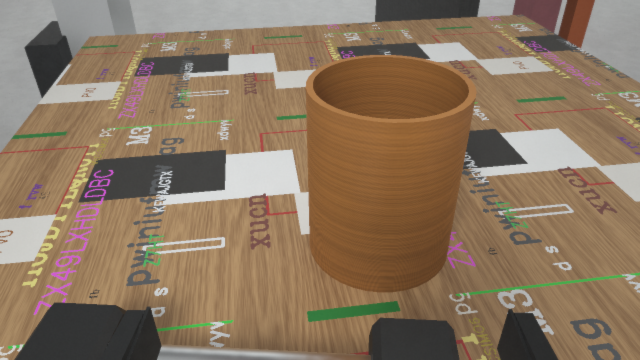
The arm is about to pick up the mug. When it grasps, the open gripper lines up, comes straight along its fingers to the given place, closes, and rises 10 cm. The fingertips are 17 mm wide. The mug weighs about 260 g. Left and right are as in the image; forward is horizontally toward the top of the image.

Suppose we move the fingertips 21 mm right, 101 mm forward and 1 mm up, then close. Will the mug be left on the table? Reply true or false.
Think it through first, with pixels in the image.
Open fingertips: [262, 145] and [480, 145]
Their height above the table: 89 mm
Way in: clear.
The fingers overlap it by 6 mm from their tips.
They only catch its edge, so the first finger pushes it aside.
Answer: true

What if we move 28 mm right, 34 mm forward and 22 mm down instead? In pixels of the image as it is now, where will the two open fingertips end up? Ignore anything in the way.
[267, 291] and [537, 293]

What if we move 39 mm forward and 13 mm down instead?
[192, 264] and [462, 265]
